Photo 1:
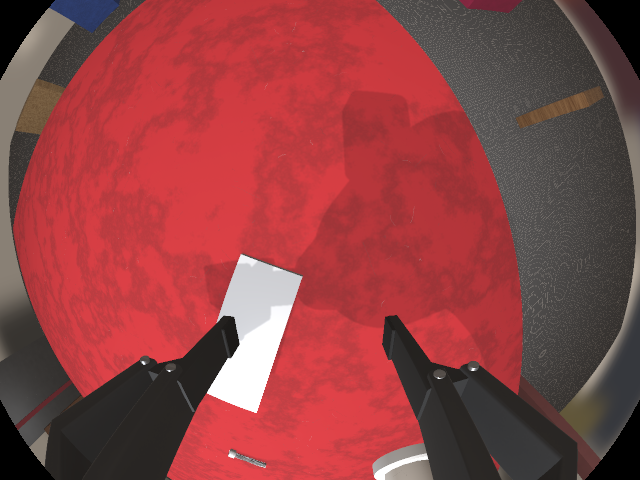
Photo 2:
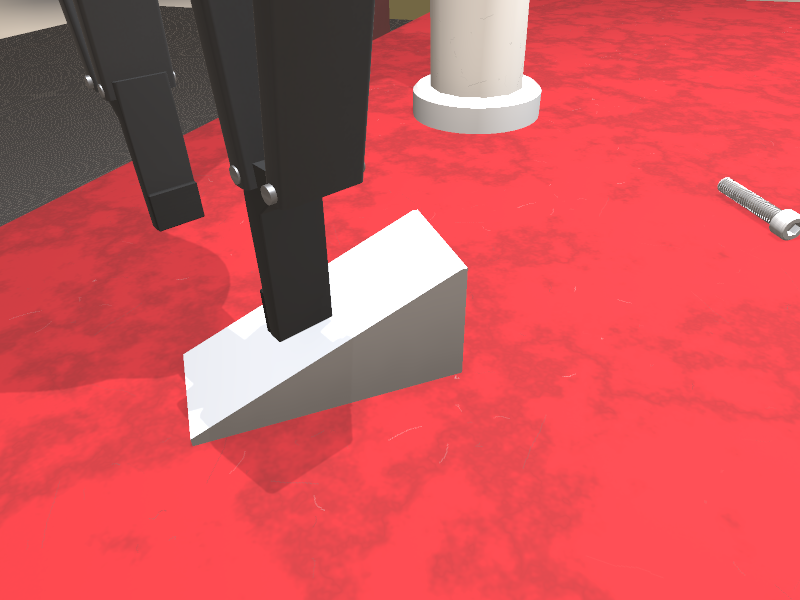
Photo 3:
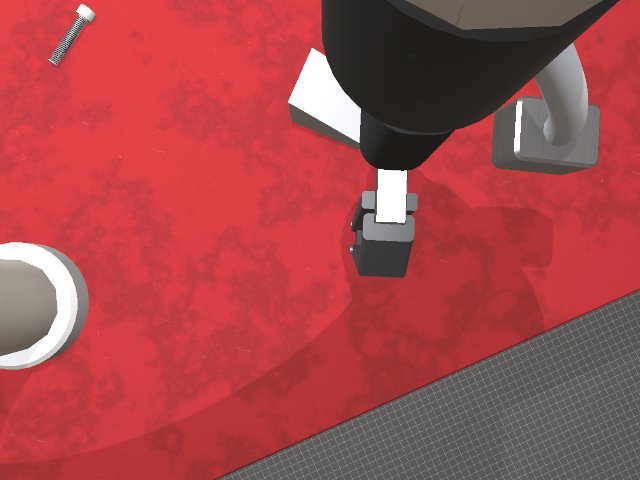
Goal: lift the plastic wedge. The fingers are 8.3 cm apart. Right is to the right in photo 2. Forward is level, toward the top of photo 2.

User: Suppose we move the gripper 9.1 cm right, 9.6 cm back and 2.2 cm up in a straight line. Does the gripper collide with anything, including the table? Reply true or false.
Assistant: false
